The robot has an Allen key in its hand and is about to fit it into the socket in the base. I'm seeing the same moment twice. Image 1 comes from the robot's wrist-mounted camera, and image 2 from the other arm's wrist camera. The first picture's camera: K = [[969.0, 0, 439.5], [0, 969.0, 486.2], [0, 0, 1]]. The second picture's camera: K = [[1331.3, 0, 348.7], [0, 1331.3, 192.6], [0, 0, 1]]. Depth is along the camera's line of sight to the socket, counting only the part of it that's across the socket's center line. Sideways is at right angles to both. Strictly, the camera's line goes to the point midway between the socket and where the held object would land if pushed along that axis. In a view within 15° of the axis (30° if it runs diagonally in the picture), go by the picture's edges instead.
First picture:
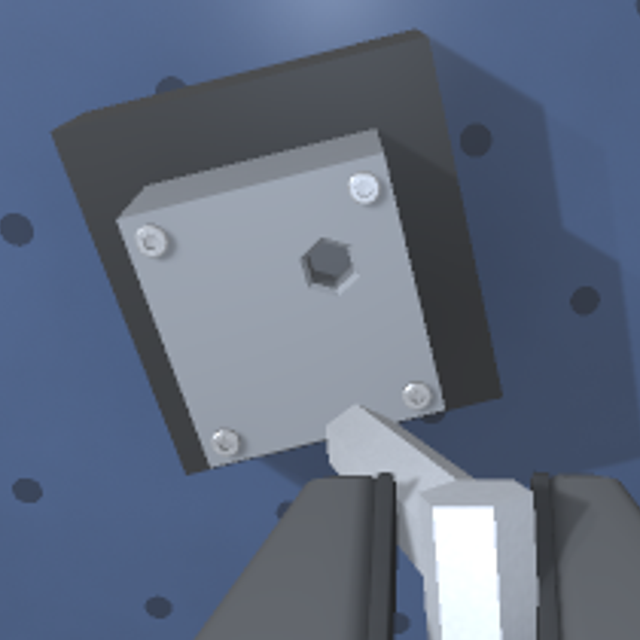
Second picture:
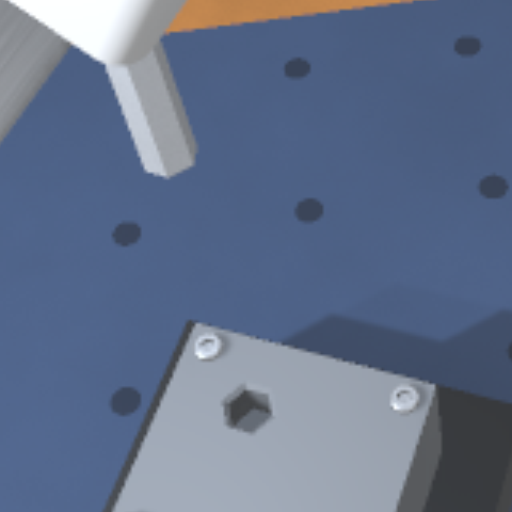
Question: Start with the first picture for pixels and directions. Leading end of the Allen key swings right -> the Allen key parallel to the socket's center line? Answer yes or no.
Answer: Yes

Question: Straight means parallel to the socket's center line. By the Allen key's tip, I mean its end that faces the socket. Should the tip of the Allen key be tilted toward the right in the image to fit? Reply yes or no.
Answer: yes

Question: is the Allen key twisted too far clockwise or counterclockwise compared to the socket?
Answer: clockwise

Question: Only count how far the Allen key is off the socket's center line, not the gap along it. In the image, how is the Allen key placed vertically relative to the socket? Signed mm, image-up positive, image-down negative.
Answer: +1.0 mm

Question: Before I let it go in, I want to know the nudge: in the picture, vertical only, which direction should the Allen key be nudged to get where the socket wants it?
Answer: Down

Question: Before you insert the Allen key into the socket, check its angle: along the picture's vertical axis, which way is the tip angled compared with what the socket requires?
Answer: Down

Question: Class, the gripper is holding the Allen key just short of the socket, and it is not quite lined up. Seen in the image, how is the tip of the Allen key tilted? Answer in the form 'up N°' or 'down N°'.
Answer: down 13°

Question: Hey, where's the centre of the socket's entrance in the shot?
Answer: (330, 267)

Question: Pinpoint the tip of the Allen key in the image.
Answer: (358, 439)

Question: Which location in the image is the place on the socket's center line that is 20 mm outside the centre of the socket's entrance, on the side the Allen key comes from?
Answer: (330, 294)

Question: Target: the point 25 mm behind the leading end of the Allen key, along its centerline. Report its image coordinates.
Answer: (405, 482)

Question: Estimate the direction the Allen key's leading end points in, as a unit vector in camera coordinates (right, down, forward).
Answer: [-0.28, -0.23, 0.93]

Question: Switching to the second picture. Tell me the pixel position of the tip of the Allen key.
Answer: (172, 161)

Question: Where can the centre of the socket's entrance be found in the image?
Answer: (249, 407)

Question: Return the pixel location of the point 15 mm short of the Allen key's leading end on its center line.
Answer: (146, 89)

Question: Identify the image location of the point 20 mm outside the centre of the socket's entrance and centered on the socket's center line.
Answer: (234, 366)

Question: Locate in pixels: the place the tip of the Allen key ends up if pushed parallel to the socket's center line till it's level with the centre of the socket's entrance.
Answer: (254, 392)

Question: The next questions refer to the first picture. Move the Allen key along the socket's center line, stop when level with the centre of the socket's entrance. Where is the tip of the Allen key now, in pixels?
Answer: (346, 261)

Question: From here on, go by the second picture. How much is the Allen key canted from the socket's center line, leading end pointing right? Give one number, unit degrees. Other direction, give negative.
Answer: 0

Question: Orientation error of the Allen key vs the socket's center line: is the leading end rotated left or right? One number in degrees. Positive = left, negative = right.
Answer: 0
